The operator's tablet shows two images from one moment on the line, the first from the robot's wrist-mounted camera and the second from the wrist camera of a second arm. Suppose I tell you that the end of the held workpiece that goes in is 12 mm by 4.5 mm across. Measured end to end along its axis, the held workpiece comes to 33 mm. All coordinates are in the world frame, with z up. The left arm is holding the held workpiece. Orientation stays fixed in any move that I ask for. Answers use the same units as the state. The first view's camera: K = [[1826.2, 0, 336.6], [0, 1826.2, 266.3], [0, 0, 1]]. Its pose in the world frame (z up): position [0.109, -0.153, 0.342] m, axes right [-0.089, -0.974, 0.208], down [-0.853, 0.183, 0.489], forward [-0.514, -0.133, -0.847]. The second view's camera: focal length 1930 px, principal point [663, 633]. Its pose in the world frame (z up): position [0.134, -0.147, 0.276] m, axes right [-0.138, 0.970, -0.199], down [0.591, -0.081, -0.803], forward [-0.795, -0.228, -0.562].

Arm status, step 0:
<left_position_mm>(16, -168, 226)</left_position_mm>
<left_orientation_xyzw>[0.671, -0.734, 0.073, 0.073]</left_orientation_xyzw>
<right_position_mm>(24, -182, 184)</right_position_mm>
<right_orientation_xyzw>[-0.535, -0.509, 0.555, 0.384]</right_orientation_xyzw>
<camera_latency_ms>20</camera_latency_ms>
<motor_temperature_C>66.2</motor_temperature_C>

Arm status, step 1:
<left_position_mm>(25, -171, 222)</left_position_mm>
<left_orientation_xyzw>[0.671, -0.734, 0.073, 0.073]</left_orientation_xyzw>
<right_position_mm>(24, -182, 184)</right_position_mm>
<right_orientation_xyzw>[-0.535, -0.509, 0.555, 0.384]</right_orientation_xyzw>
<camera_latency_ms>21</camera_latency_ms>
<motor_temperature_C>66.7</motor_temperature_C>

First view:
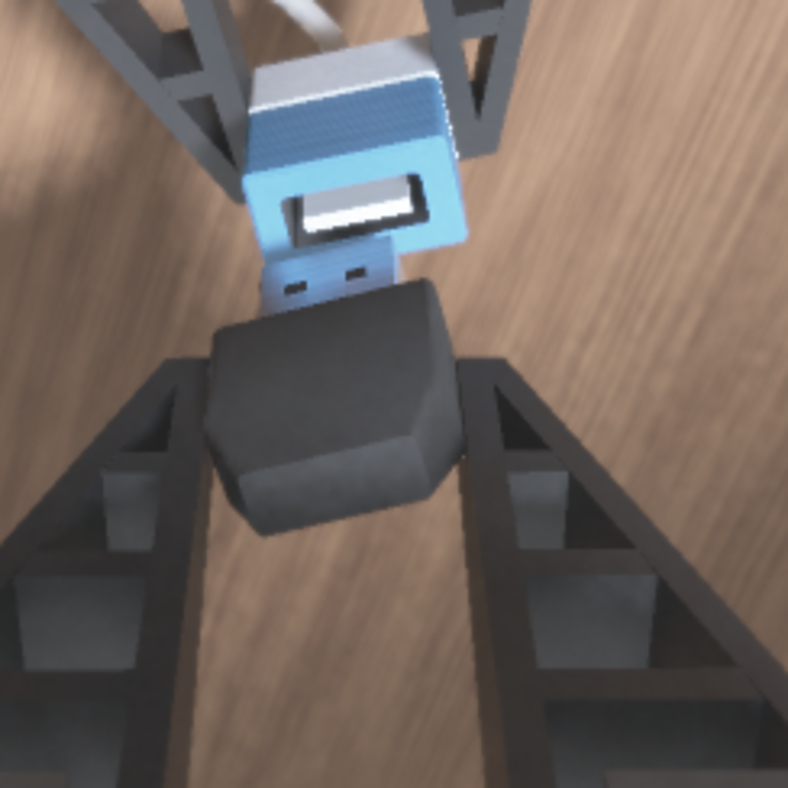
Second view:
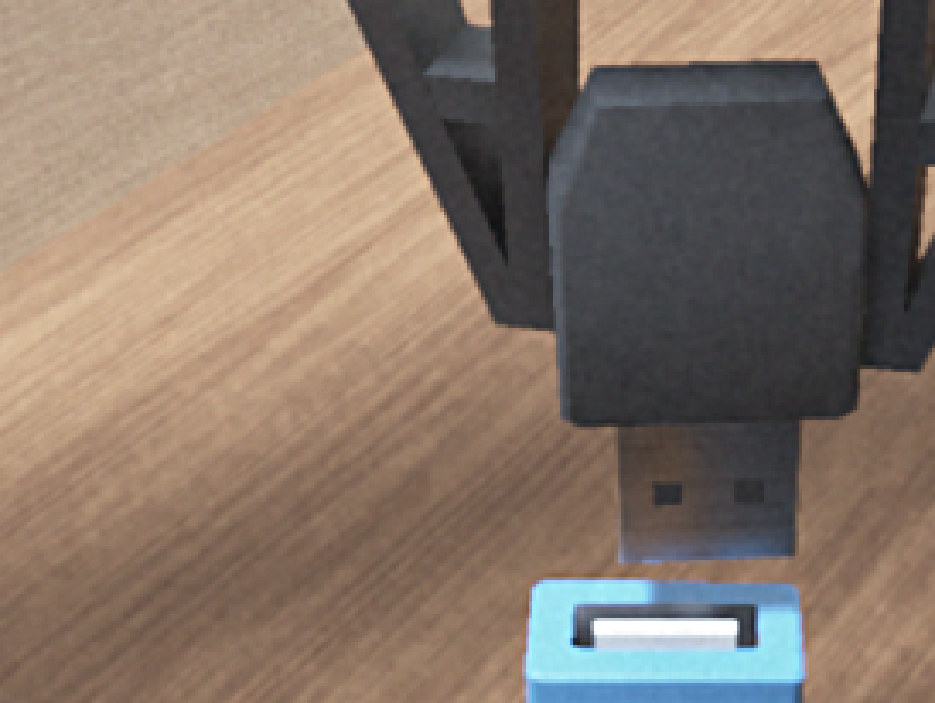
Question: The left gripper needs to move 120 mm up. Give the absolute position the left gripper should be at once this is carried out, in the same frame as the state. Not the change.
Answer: (25, -171, 342)
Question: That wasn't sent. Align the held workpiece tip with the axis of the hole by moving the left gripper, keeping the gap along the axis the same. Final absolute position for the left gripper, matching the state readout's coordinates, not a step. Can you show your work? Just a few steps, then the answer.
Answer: Now at (25, -171, 222)
Move by (3, -2, 0)
x: 25 + 3 = 28
y: -171 - 2 = -173
z: 222 + 0 = 222
Answer: (28, -173, 222)
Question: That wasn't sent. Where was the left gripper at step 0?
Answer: (16, -168, 226)
